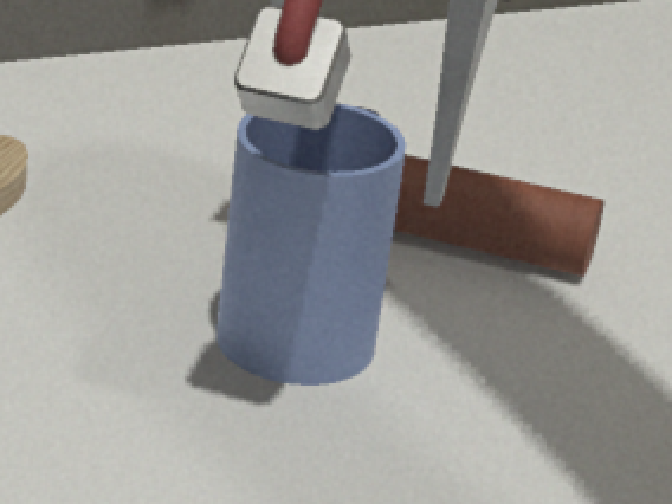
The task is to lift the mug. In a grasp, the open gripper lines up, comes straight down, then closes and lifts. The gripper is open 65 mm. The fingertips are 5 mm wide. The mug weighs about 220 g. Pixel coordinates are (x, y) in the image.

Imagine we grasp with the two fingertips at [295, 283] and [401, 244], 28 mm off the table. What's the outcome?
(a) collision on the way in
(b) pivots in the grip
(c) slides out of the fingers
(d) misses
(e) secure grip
e
